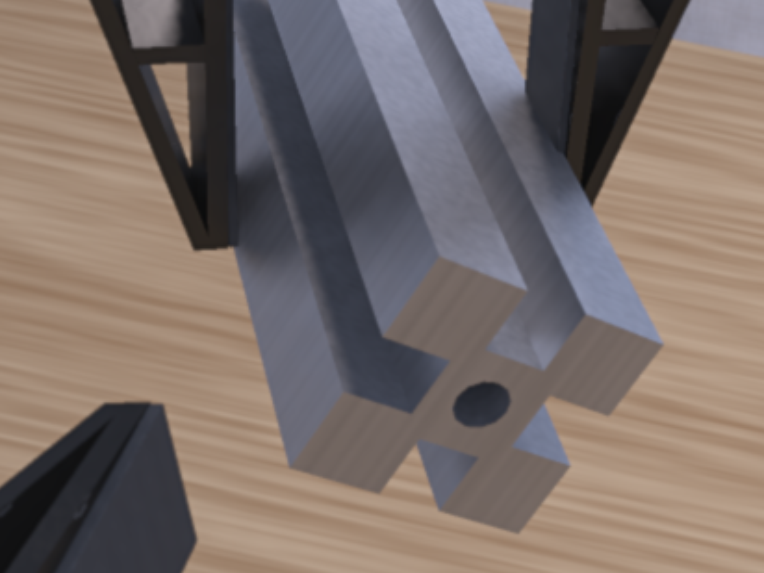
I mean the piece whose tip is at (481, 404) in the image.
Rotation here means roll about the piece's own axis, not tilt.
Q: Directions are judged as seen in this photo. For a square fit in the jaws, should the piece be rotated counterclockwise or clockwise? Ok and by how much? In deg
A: 30° counterclockwise
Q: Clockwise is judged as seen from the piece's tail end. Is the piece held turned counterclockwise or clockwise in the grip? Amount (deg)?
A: 30° counterclockwise
